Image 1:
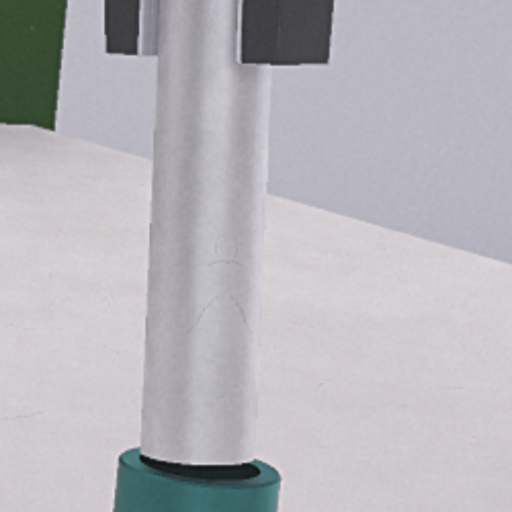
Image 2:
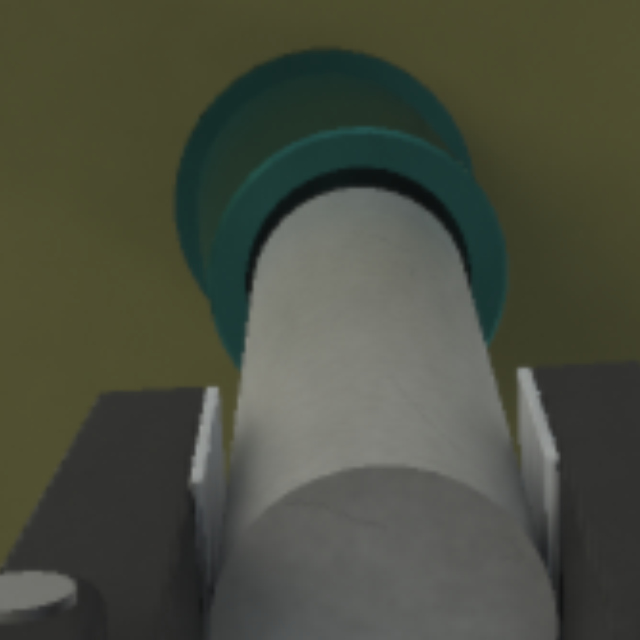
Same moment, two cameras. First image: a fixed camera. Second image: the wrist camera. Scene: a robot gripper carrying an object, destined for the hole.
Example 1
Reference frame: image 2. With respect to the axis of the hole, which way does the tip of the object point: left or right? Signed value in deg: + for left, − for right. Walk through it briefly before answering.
Tip at (359, 294)
50 mm back along its center line: (371, 470)
If it were straight, that would be at (434, 468)
The difference has a component of 62.3 px left
At about 17.22 px/mm, that's 62.3 / 17.22 = 3.6 mm
Its tail end leans asin(3.6 / 50) = 4° that way, so its tip points right
=> -4

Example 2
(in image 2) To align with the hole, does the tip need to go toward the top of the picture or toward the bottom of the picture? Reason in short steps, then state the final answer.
Tip at (359, 294), hole at (358, 280)
Gap along the axis ≈ 1.6 mm
Pushed straight in, it lands at (357, 290)
Its miss has a component of 9.8 px toward the bottom of the picture
Scale that way ≈ 12.76 px/mm
Offset = 9.8 / 12.76 = 0.8 mm
=> Up
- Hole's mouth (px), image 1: (199, 464)
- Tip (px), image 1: (197, 454)
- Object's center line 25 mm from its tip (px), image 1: (204, 278)
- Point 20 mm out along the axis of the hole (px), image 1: (214, 326)
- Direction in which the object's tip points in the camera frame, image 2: [0.05, -0.33, 0.94]
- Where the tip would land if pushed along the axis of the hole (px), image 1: (196, 465)
